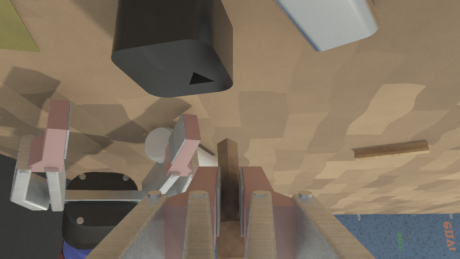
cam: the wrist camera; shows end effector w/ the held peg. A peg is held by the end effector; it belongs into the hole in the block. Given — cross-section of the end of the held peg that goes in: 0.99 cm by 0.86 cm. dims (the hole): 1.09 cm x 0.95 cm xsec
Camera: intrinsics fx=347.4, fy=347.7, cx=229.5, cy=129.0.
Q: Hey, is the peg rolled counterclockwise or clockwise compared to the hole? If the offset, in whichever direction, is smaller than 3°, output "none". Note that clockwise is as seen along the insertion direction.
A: Clockwise
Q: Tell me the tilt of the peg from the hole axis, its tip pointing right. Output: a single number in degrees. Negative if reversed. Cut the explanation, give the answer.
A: -3
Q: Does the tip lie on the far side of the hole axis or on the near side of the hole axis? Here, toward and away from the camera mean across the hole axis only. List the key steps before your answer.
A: Tip at [227, 141], hole at [199, 79]
Gap along the axis ≈ 12.8 mm
Pushed straight in, it lands at [227, 116]
Its miss has a component of 36.1 px to the far side
Scale that way ≈ 0.92 px/mm
Offset = 36.1 / 0.92 = 39.2 mm
Answer: Far side
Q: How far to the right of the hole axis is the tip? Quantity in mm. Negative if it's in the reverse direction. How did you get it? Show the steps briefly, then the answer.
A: Tip at [227, 141], hole at [199, 79]
Gap along the axis ≈ 12.8 mm
Pushed straight in, it lands at [227, 116]
Its miss has a component of 28.0 px right
Scale that way ≈ 2.26 px/mm
Offset = 28.0 / 2.26 = 12.4 mm
Answer: +12.4
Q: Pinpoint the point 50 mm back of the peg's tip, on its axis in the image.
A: [232, 250]
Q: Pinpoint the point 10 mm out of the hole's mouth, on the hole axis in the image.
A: [198, 103]
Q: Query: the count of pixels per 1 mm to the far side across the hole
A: 1.2
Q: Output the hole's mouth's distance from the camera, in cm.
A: 13.7 cm
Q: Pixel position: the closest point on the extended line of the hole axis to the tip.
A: [198, 110]
